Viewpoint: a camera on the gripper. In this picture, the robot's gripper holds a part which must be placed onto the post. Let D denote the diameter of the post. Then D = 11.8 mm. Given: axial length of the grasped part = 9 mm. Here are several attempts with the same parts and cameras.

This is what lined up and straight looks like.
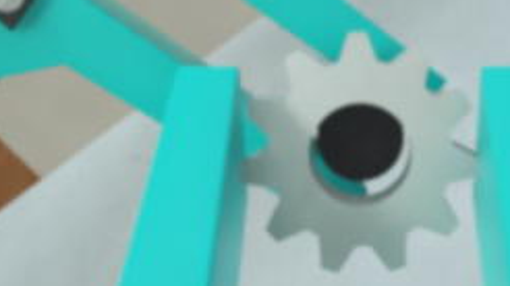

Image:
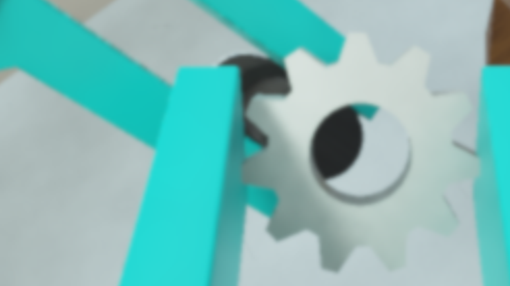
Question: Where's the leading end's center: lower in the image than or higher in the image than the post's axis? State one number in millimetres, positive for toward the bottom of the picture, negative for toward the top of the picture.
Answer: 0.0

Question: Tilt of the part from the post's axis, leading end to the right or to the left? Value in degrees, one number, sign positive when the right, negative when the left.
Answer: 10.7
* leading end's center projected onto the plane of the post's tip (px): (341,136)

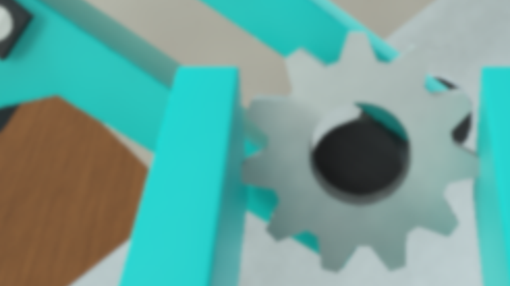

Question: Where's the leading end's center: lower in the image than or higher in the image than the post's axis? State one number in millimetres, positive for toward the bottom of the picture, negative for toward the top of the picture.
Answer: -2.9

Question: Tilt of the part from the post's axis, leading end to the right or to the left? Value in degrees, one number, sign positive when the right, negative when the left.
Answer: -8.4
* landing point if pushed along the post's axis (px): (362,145)

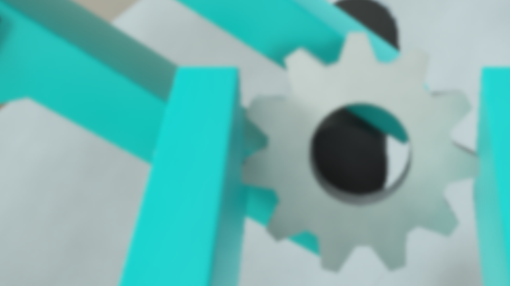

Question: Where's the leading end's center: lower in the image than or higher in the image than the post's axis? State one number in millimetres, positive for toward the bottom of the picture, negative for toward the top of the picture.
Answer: -3.7

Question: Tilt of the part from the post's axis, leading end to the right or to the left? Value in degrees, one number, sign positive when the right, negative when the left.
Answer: -0.9
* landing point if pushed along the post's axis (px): (360,141)

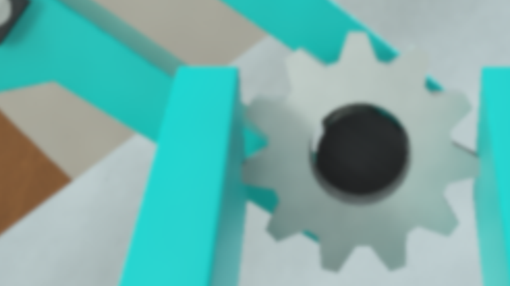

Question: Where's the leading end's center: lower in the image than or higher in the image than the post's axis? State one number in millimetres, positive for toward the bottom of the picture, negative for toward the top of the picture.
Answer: -1.9

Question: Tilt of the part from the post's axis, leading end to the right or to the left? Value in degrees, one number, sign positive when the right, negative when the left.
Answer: -1.9
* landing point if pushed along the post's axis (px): (361,143)
